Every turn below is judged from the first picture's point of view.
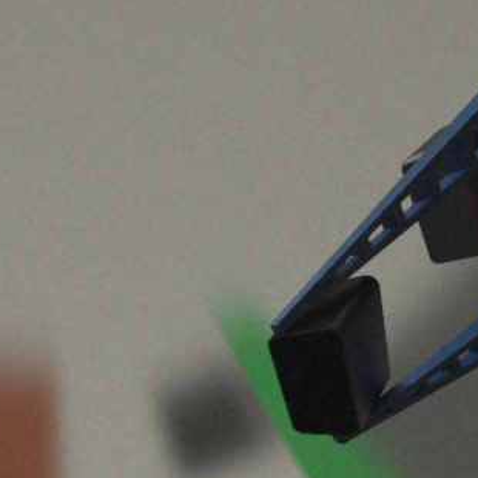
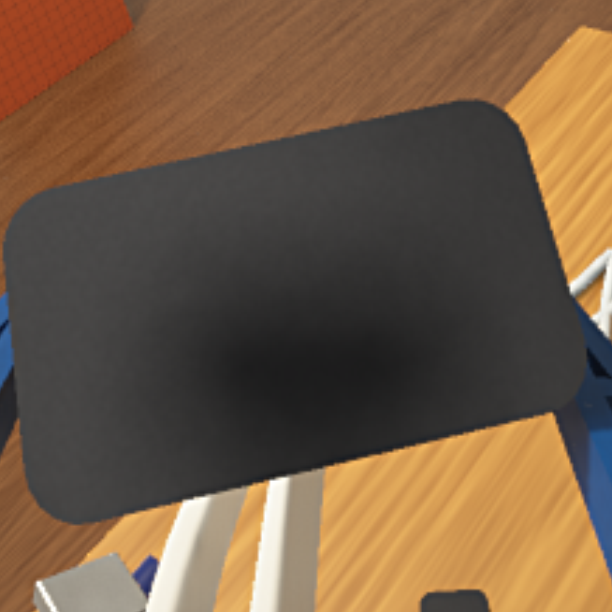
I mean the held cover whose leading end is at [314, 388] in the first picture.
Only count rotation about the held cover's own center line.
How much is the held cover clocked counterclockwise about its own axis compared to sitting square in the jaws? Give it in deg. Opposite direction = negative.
-14
